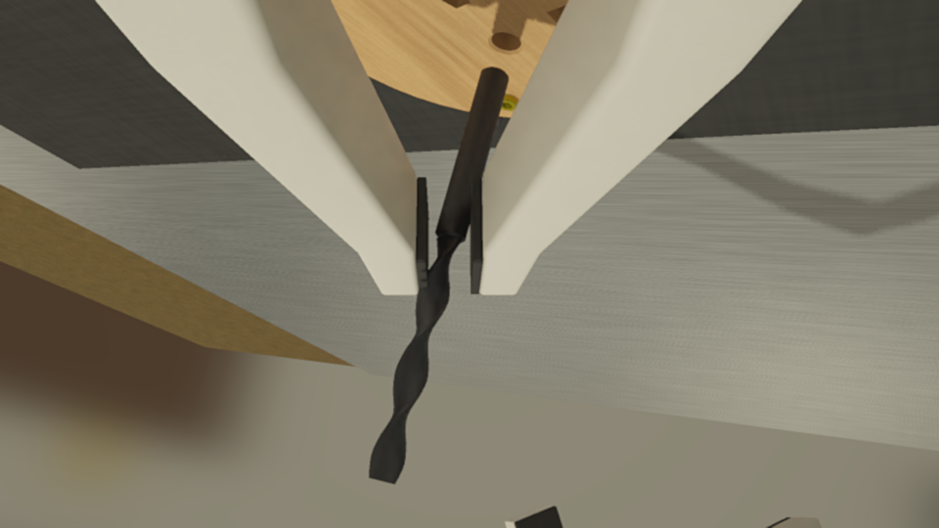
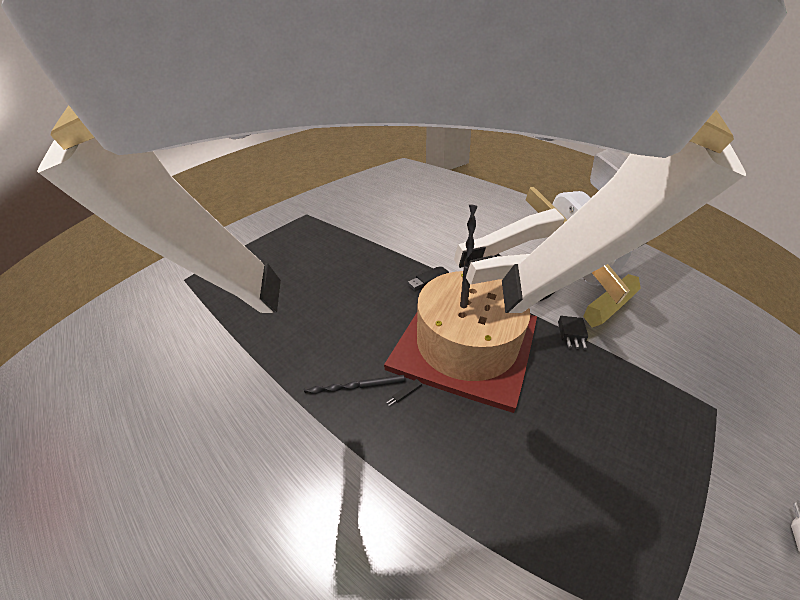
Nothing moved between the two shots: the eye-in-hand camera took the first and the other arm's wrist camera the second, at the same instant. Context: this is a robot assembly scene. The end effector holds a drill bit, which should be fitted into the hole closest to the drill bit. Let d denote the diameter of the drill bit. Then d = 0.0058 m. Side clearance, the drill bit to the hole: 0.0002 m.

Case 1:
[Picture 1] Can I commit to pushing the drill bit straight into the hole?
No. Swing the drill bit's rear end 2 degrees right, pivoting on its leading end. Shift the drill bit 0.6 mm right and 0.6 mm to the far side. Then slide it straight in.
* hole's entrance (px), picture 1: (505, 43)
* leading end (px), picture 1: (495, 73)
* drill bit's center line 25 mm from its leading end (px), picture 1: (464, 185)
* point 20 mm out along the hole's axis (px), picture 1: (485, 129)
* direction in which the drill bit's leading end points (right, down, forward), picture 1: [0.25, -0.92, 0.31]
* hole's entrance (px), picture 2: (462, 314)
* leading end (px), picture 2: (463, 306)
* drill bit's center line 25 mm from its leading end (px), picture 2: (466, 278)
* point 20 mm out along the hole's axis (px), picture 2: (465, 294)
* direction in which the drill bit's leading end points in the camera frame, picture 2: [0.03, 0.78, 0.62]
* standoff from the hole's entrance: 7.7 mm
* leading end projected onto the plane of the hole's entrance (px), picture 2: (462, 313)
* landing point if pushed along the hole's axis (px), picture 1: (503, 41)
